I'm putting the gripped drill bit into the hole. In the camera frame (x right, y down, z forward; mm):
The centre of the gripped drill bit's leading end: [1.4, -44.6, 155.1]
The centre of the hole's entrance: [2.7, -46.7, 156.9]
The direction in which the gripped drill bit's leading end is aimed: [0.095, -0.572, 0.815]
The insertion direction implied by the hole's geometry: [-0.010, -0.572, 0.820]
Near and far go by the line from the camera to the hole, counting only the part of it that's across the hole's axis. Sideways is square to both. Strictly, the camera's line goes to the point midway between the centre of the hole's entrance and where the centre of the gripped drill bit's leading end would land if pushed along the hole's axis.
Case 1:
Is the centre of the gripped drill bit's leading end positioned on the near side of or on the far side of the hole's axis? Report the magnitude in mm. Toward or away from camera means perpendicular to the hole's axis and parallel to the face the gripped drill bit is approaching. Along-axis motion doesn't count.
0.6 mm to the far side
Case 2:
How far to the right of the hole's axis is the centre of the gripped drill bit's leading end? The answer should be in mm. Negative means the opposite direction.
-1.4
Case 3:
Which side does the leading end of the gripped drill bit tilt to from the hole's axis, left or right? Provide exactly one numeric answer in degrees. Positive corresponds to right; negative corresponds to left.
+6.0
